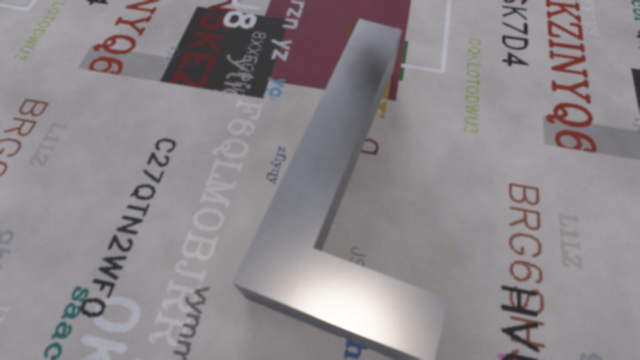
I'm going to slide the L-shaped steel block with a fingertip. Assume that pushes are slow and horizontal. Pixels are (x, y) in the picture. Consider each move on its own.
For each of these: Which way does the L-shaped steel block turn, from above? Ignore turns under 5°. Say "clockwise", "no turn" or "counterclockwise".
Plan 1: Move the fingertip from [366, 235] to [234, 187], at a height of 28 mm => clockwise
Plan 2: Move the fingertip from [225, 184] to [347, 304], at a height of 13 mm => counterclockwise
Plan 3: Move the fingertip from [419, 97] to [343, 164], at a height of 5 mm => counterclockwise
